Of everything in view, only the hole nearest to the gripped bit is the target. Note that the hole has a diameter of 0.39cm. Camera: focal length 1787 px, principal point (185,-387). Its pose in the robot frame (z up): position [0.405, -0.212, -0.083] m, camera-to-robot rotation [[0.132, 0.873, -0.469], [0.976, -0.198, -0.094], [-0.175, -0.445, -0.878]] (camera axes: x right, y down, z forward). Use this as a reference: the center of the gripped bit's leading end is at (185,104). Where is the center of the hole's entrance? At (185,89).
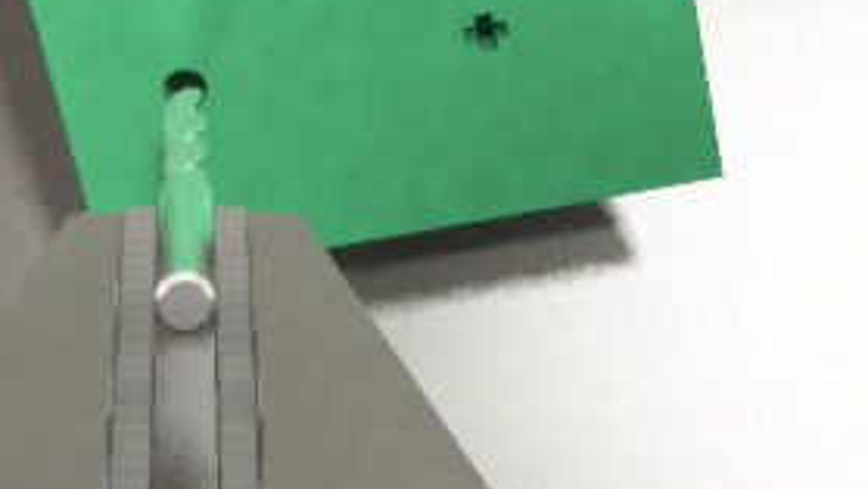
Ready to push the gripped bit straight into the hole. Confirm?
Not yet. Swing the gripped bit's rear end 20° further from the camera, pivoting on its leading end. Then slide it straight in.

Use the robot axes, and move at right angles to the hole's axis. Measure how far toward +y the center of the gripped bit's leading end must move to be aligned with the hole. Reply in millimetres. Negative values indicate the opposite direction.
0.1

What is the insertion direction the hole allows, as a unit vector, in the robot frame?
[-0.70, -0.01, -0.71]

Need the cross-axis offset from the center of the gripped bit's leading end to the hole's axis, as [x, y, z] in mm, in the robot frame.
[-0.3, 0.1, 0.3]
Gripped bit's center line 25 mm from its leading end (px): (185,181)
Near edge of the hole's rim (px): (186,69)
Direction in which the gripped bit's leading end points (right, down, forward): [0.00, 0.05, 1.00]
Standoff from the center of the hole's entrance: 1.6 mm
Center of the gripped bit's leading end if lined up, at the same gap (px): (184,99)
